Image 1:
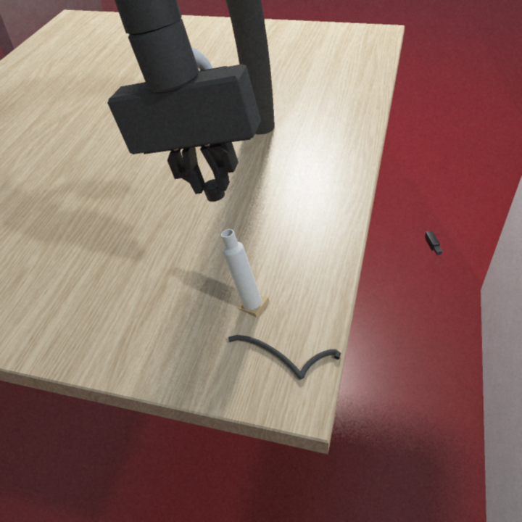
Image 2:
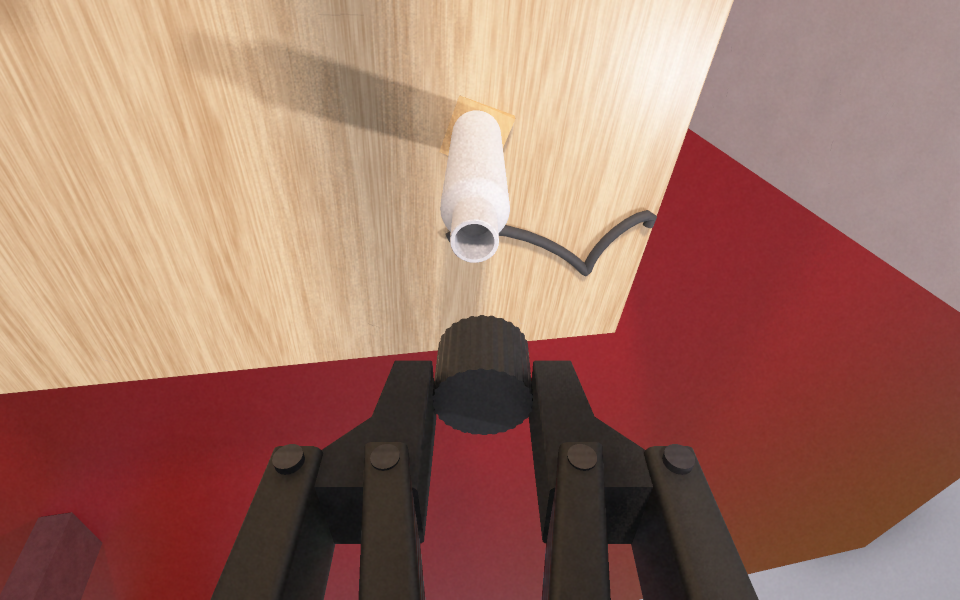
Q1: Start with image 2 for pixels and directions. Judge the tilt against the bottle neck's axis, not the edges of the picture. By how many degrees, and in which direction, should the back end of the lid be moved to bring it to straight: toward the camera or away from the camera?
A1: 2°, toward the camera
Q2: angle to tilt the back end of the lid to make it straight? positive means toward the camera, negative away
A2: +2°
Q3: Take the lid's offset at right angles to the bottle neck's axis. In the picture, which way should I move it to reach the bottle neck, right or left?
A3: left
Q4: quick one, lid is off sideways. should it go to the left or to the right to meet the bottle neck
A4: to the left
